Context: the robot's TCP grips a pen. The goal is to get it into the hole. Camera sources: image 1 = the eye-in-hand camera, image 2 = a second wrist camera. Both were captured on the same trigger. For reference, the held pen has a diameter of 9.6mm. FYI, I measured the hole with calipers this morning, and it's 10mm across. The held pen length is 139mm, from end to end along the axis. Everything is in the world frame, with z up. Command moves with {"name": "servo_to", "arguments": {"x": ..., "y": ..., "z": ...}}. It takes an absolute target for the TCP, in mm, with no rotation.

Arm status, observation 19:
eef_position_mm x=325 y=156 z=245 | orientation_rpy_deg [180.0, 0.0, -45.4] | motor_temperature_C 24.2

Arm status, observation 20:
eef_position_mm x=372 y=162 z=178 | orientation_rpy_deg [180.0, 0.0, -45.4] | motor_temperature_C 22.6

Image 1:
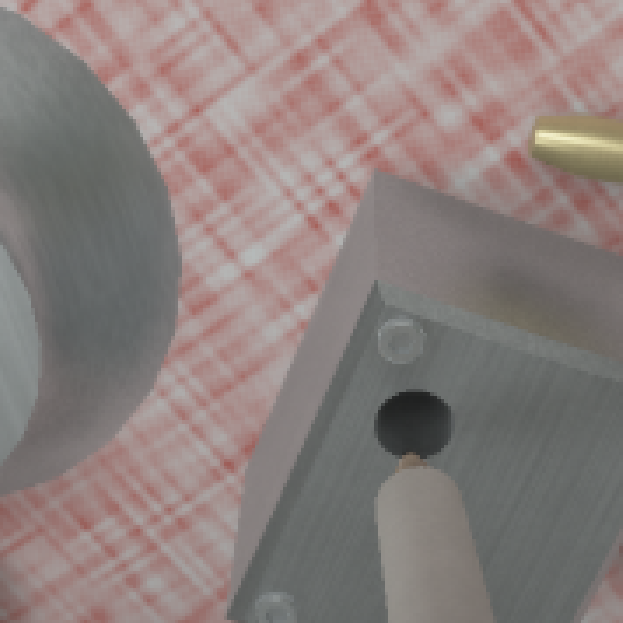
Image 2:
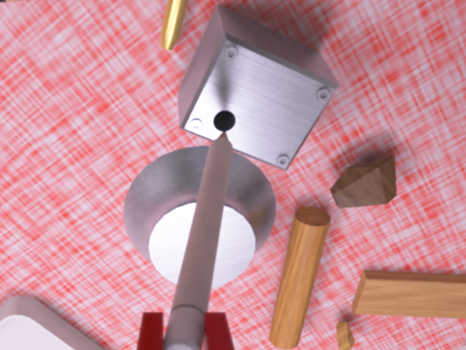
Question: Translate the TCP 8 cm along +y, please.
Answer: {"name": "servo_to", "arguments": {"x": 372, "y": 242, "z": 178}}
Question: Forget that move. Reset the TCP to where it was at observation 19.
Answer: {"name": "servo_to", "arguments": {"x": 325, "y": 156, "z": 245}}
